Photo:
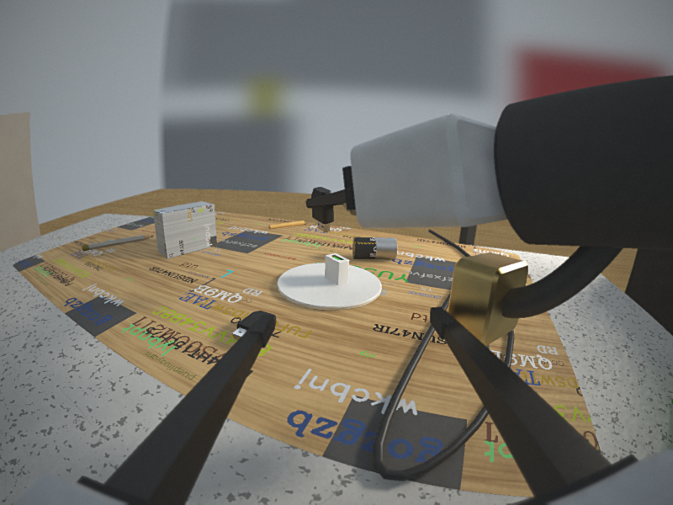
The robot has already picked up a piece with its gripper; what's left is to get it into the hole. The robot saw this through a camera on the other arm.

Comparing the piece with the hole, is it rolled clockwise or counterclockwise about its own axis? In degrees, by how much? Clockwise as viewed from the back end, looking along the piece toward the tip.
Hard to tell from this view: probably between 7 degrees clockwise and 21 degrees counterclockwise. I'd look again from closer, or from another side.
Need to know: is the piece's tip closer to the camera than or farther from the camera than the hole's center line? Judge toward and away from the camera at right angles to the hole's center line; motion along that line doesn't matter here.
Closer
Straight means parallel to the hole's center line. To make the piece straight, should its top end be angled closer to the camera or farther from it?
It should be angled farther from the camera.
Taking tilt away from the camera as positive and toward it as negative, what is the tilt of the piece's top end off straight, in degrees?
-8°
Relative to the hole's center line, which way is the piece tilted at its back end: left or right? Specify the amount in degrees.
3 degrees left
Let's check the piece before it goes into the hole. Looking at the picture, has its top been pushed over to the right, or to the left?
Left
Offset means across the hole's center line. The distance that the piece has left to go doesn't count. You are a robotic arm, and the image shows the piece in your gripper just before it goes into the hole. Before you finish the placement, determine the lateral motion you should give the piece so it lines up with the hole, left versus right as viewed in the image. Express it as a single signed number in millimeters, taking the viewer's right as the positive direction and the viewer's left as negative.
+13.1 mm
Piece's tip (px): (323, 229)
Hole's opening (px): (337, 257)
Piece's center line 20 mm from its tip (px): (322, 206)
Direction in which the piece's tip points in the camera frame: [0.01, 0.89, 0.47]
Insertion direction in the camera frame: [-0.04, 0.94, 0.33]
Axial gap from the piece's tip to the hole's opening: 35.0 mm
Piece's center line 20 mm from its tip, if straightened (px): (323, 205)
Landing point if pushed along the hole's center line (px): (322, 269)
